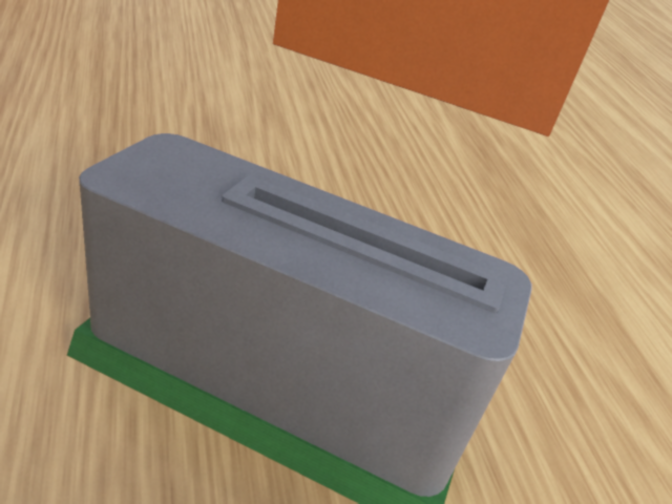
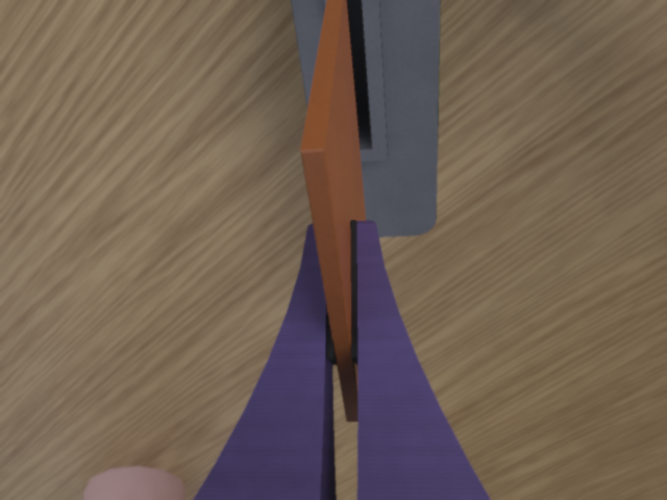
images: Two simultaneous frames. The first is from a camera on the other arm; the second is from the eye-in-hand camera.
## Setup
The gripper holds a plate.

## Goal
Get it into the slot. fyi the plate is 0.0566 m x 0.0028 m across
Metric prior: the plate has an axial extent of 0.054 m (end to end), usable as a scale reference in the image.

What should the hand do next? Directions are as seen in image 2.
It's lined up and straight, so guide it straight in.
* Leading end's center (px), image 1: (405, 86)
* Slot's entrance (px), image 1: (362, 235)
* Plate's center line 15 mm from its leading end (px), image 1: (427, 5)
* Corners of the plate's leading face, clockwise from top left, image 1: (272, 44), (278, 41), (550, 132), (549, 137)
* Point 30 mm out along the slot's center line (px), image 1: (394, 113)
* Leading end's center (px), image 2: (350, 123)
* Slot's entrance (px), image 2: (356, 52)
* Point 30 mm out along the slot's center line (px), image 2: (352, 112)
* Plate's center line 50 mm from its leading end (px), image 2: (339, 299)
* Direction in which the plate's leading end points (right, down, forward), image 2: [0.06, -0.68, 0.73]
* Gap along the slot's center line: 36 mm
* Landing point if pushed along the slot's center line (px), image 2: (355, 49)
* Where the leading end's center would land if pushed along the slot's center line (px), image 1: (365, 236)
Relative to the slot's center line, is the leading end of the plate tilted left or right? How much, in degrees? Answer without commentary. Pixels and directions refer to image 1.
0.0 degrees
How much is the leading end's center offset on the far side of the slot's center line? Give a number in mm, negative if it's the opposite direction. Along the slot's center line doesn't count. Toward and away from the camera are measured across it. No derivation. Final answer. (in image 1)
0
